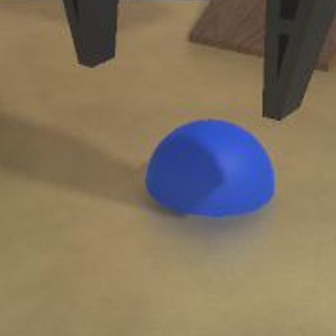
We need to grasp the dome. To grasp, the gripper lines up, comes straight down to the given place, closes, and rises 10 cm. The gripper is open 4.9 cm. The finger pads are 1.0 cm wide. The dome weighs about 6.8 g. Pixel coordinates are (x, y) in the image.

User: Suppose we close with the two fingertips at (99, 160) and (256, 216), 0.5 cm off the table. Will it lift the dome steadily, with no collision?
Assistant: No
